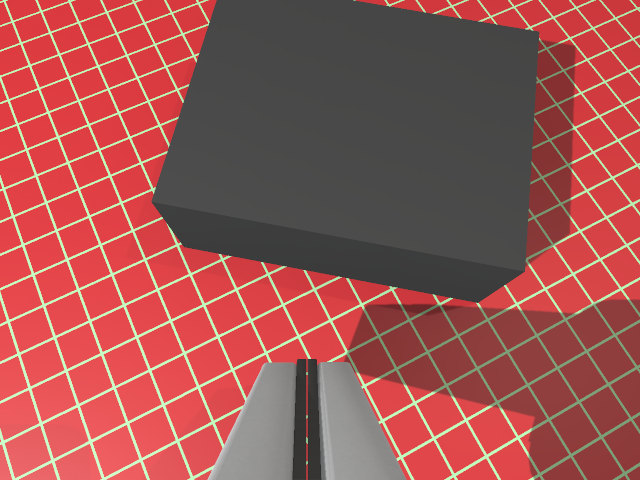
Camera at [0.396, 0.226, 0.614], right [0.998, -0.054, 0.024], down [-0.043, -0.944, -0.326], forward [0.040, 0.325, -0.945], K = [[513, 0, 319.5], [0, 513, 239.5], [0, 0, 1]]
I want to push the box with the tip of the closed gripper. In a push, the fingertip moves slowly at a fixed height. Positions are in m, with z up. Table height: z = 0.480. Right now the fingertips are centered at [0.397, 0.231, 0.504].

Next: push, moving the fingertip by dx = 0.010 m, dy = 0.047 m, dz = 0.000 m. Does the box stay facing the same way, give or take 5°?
Yes

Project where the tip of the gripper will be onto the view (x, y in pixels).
[341, 179]
